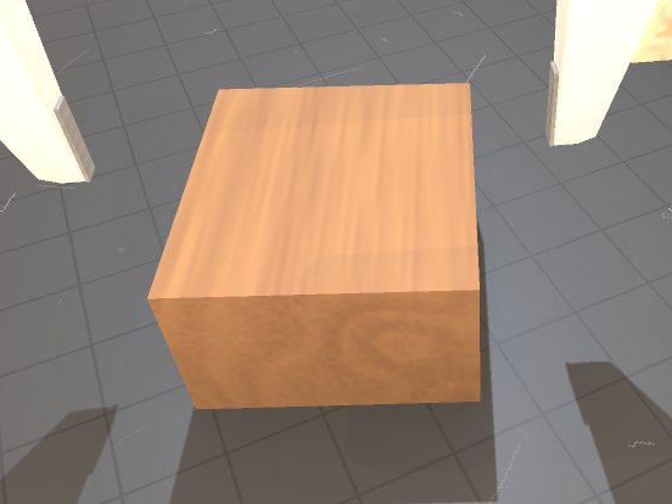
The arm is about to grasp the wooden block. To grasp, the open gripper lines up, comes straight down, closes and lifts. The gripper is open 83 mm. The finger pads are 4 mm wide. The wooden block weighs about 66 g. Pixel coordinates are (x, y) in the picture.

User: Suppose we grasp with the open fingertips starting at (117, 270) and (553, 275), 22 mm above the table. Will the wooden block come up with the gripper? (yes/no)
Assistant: yes
